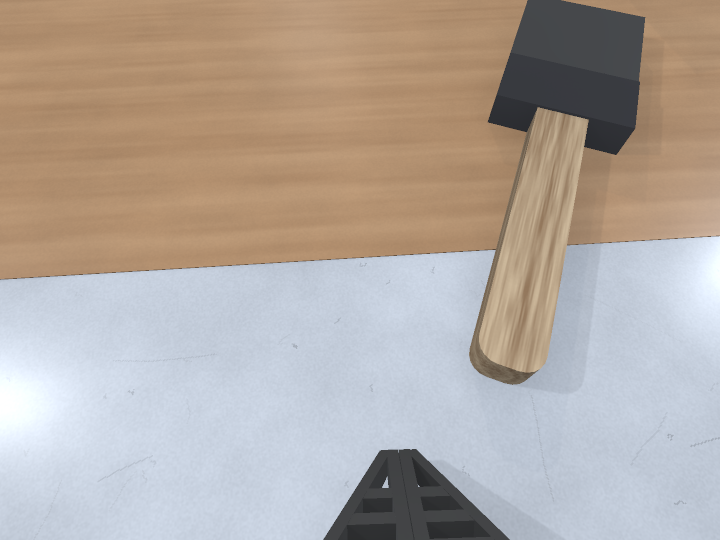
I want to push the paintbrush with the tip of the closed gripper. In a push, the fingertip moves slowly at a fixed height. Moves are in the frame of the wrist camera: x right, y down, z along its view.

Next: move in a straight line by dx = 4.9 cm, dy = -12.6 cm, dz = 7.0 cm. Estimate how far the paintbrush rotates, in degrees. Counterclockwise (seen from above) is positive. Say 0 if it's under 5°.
-11
